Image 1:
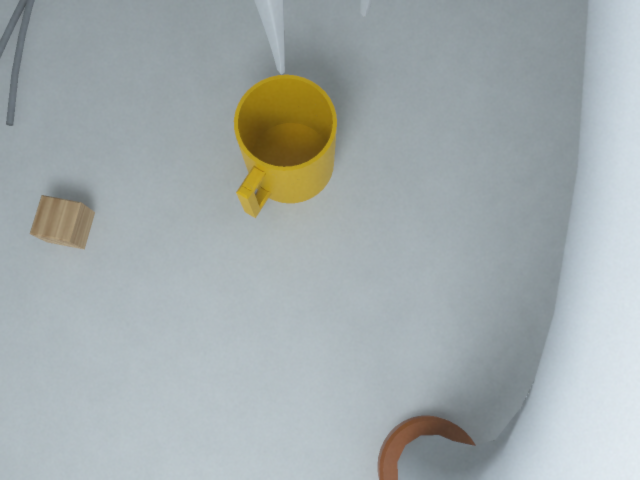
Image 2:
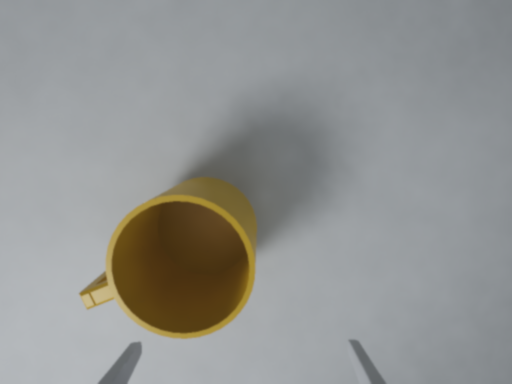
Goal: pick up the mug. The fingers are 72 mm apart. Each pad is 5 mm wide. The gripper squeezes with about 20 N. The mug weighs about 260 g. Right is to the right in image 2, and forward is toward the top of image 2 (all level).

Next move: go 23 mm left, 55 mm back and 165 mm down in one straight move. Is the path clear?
No.
